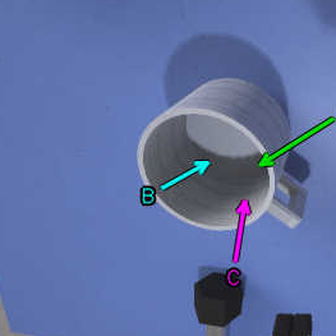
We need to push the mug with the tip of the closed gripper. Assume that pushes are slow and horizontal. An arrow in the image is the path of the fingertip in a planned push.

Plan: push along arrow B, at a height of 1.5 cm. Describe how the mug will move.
It slides along with almost no turn.
